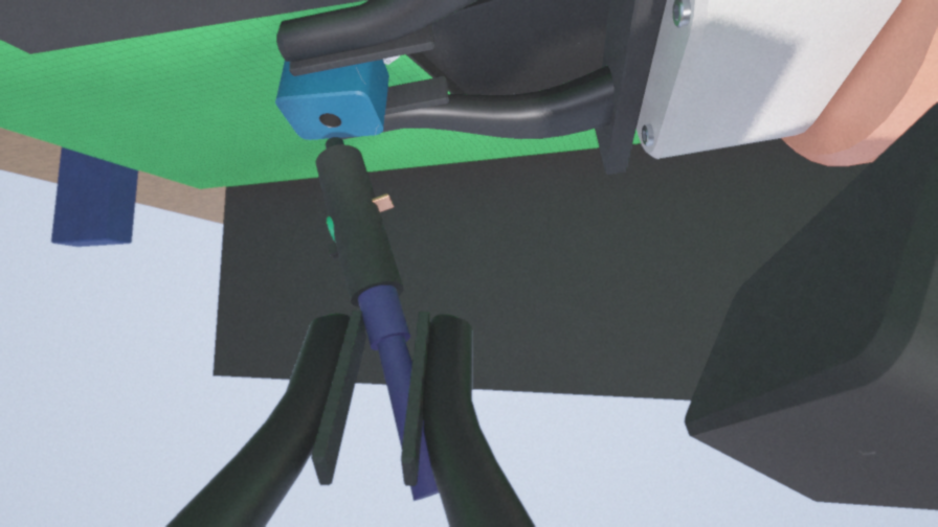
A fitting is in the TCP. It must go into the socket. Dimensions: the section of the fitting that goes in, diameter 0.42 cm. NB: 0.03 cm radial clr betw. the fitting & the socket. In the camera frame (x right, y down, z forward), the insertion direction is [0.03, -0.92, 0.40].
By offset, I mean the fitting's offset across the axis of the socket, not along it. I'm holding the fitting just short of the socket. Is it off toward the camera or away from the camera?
It's off away from the camera.

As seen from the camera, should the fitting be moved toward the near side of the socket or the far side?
near

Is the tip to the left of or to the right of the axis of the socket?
Right

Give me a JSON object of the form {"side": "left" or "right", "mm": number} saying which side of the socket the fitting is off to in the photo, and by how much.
{"side": "right", "mm": 1.6}

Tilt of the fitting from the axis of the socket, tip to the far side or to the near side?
Far side

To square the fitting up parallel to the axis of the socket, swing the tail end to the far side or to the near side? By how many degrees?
Far side, 10°

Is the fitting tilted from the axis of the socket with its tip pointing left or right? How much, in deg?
Left, 18°

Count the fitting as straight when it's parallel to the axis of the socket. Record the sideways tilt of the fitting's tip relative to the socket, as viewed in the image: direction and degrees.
Left, 18°

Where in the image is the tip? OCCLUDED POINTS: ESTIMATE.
(334, 143)

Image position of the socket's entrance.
(330, 120)

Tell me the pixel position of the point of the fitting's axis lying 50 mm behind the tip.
(392, 346)

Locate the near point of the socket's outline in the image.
(331, 113)

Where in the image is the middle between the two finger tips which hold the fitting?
(392, 323)

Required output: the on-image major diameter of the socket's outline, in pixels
23 px

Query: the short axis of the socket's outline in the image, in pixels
13 px

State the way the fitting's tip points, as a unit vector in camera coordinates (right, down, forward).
[-0.32, -0.84, 0.43]

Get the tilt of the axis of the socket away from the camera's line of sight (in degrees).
53°

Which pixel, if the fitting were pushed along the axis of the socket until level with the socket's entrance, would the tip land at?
(336, 131)
